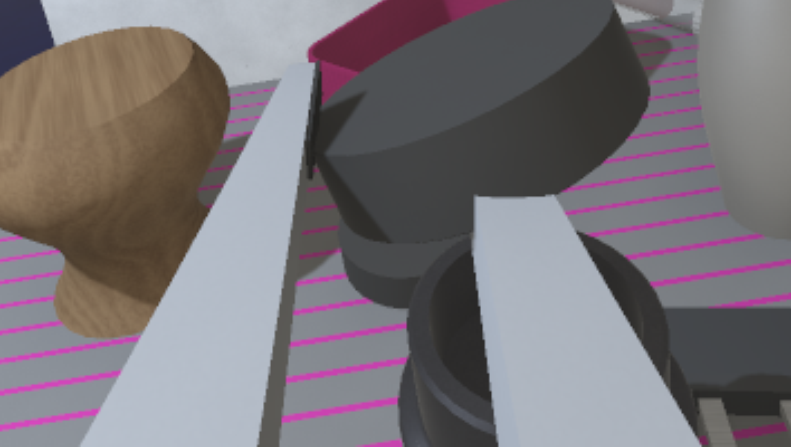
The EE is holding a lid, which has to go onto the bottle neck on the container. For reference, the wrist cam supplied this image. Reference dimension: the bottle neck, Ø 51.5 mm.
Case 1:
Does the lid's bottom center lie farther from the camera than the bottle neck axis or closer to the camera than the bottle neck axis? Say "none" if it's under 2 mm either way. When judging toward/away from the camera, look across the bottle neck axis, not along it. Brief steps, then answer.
Bottom at (489, 137), bottle neck at (532, 311)
Gap along the axis ≈ 46.5 mm
Pushed straight on, it lands at (513, 340)
Its miss has a component of 27.9 px closer to the camera
Scale that way ≈ 4.37 px/mm
Offset = 27.9 / 4.37 = 6.4 mm
Answer: closer

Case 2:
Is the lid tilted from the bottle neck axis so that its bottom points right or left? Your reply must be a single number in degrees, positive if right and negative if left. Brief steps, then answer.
Bottom at (489, 137)
10 mm back along its center line: (465, 86)
If it were straight, that would be at (483, 87)
The difference has a component of 18.4 px left
At about 5.83 px/mm, that's 18.4 / 5.83 = 3.2 mm
Its back end leans asin(3.2 / 10) = 19° that way, so its bottom points right
Answer: 19

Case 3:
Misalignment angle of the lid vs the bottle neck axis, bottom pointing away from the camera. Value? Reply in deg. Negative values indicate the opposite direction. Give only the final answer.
-12

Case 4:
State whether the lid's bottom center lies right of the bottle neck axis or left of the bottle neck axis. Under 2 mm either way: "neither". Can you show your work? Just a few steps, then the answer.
Bottom at (489, 137), bottle neck at (532, 311)
Gap along the axis ≈ 46.5 mm
Pushed straight on, it lands at (513, 340)
Its miss has a component of 22.0 px left
Scale that way ≈ 5.11 px/mm
Offset = 22.0 / 5.11 = 4.3 mm
Answer: left

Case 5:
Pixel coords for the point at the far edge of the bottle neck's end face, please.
(520, 223)

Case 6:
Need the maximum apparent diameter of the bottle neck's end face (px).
253

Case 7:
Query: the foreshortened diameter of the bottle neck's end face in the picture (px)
209

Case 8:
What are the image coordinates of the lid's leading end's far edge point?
(494, 77)

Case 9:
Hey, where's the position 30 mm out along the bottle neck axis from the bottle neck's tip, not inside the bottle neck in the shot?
(519, 188)

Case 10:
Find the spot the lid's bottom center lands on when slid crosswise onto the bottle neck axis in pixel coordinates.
(511, 114)
